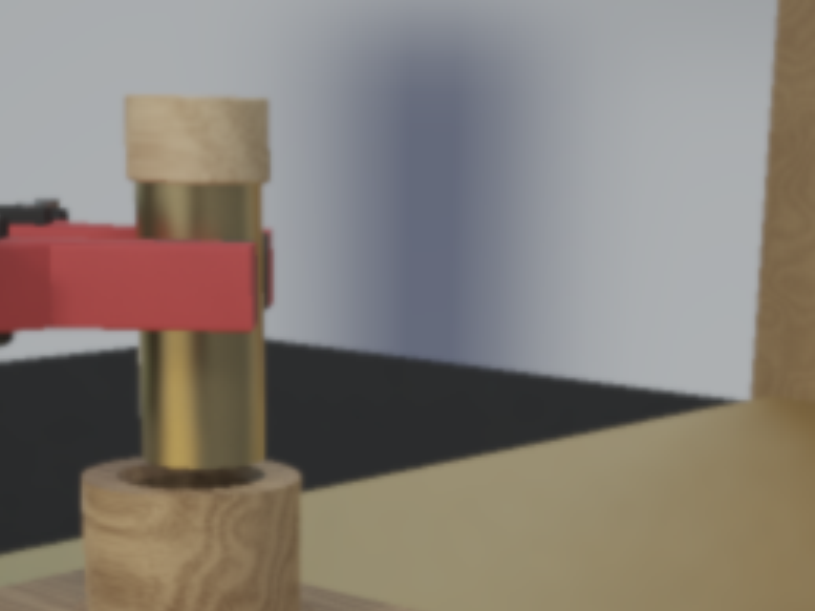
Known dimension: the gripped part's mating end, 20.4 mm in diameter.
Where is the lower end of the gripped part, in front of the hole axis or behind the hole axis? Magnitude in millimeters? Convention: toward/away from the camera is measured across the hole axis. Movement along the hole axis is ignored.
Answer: Hard to tell from this view: probably between 10 mm in front and 2 mm behind. I'd look again from closer, or from another side.
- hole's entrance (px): [191, 474]
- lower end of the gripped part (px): [203, 457]
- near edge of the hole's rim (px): [191, 487]
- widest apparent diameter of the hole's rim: 125 px
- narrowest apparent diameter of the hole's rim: 24 px
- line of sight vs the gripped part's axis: 80 deg
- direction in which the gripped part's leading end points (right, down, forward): [-0.03, 0.96, 0.29]
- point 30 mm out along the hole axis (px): [187, 292]
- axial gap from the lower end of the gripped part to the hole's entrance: 3 mm
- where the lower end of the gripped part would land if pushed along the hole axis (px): [204, 474]
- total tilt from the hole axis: 0 deg
